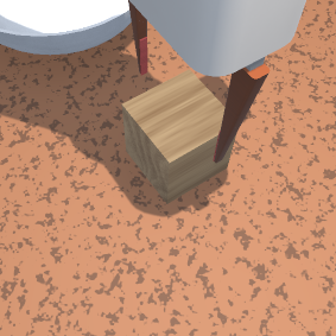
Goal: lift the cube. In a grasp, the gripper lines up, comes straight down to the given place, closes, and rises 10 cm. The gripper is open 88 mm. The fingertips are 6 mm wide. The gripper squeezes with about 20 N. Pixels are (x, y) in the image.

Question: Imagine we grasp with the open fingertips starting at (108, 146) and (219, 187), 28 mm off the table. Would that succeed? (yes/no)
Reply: no
